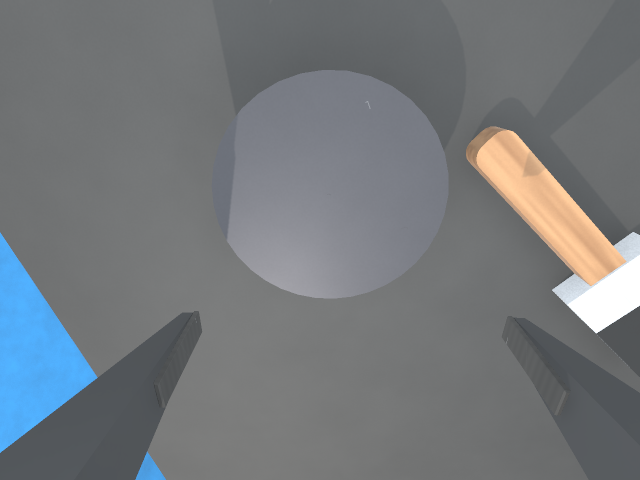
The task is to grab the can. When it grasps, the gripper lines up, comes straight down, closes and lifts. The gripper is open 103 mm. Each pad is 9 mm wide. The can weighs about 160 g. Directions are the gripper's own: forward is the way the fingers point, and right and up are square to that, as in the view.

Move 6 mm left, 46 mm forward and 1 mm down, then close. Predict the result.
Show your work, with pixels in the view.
Open fingertips: (220, 260) and (444, 263)
Their height above the table: 14 mm
Way in: clear.
The fingers overlap it by 21 mm from their tips.
They meet a corner or a slope.
That's too steep for friction to hold.
Answer: It slips out as the fingers close.
